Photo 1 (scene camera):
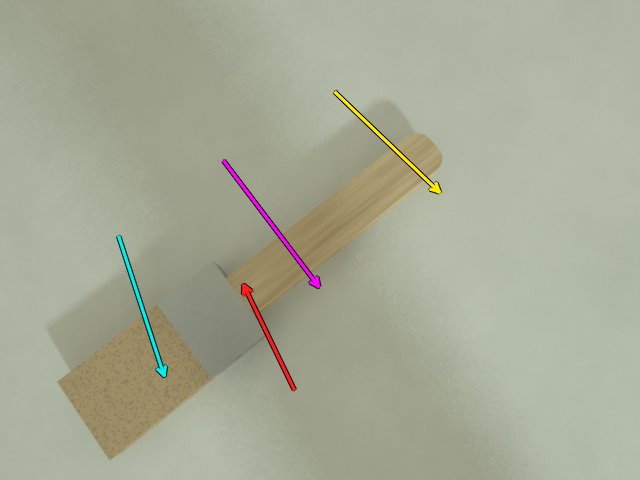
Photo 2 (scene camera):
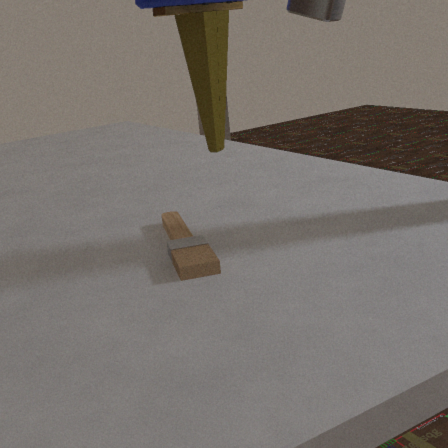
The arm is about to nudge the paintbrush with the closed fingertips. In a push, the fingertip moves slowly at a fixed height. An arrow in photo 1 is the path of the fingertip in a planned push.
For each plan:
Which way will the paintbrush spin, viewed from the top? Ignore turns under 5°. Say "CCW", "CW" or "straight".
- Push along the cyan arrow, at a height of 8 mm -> CCW
